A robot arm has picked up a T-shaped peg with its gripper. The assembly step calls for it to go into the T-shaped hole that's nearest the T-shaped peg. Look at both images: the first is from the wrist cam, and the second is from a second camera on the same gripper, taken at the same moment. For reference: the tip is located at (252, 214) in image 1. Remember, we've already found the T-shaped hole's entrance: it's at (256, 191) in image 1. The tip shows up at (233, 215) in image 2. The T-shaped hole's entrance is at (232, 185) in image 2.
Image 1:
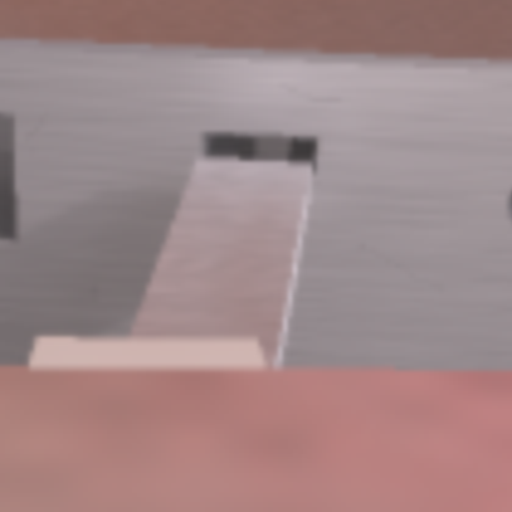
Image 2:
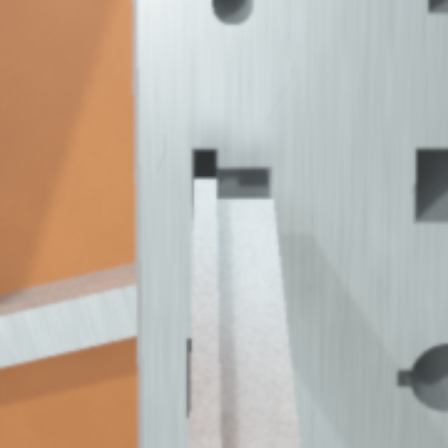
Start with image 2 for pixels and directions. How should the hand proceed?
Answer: It's lined up and straight, so slide it straight in.
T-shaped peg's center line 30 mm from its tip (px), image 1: (223, 328)
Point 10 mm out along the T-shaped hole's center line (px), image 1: (248, 222)
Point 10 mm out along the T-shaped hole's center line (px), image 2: (234, 227)
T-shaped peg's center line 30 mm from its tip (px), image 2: (241, 377)
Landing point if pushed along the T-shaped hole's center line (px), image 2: (232, 184)
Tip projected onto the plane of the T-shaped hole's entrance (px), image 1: (259, 191)
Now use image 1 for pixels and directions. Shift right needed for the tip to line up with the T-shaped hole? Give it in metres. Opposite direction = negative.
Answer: -0.0002
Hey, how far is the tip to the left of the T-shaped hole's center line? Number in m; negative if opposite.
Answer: -0.0002
